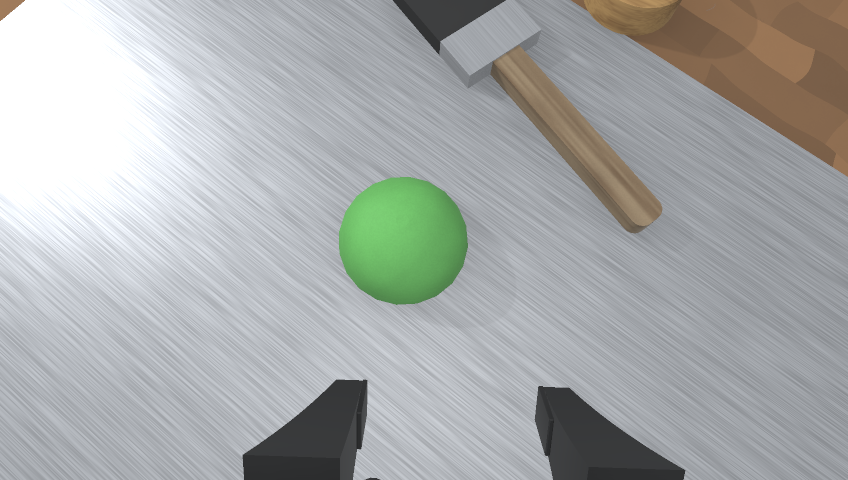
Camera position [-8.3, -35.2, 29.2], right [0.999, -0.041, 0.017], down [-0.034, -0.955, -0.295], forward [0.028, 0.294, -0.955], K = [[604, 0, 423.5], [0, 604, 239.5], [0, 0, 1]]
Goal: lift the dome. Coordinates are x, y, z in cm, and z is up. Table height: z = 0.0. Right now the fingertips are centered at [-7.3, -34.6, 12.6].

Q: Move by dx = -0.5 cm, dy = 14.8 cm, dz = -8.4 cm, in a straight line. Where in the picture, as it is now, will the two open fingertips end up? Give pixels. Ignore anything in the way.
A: [364, 80] and [460, 84]

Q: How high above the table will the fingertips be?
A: 4.2 cm

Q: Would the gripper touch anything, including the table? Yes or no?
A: No

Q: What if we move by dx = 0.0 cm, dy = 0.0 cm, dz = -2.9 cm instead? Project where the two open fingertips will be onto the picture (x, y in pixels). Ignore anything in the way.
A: [374, 401] and [518, 406]

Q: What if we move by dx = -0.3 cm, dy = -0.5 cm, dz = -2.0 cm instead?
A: [362, 416] and [515, 421]

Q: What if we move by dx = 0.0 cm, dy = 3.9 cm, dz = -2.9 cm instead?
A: [372, 277] and [507, 282]

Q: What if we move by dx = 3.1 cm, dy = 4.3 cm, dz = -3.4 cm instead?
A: [463, 268] and [594, 273]

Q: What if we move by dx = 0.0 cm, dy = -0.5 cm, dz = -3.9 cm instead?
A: [376, 417] and [514, 422]

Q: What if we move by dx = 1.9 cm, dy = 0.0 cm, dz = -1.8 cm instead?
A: [436, 396] and [588, 402]

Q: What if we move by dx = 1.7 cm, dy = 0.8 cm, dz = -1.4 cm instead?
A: [427, 368] and [580, 374]

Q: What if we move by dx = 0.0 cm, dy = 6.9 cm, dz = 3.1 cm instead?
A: [354, 105] and [533, 112]
